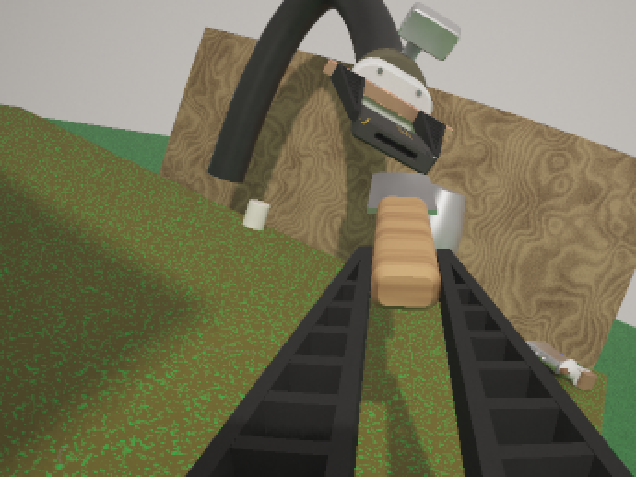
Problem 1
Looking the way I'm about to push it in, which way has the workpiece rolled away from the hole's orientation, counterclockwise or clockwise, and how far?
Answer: Counterclockwise, 28°.

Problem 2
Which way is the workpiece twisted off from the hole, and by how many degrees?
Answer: Counterclockwise, 28°

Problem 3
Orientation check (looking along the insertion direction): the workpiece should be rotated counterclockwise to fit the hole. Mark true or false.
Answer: False

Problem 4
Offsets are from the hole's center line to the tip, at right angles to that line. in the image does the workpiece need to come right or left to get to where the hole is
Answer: right

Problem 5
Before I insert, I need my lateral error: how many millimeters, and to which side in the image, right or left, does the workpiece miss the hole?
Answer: 2.8 mm, left

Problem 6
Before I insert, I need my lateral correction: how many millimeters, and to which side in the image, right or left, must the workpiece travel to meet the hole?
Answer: 2.8 mm, right

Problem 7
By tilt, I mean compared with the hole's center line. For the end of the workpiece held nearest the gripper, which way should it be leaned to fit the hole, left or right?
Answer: right

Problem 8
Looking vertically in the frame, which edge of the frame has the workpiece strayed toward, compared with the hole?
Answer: The bottom edge
